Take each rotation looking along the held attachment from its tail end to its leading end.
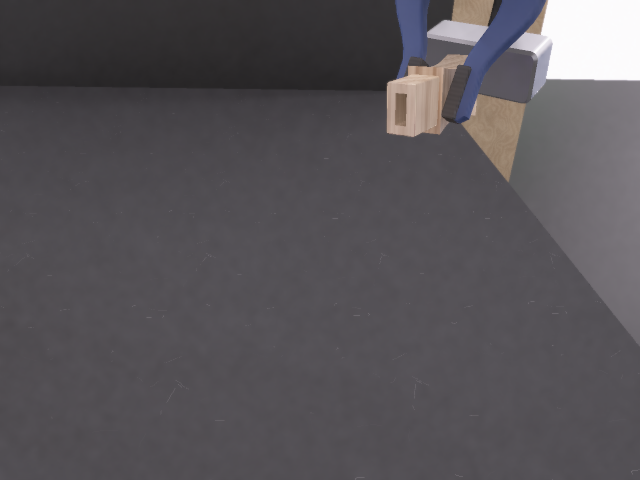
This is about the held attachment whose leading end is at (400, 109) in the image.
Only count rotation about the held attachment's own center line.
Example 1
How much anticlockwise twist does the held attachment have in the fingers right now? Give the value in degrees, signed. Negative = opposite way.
-6
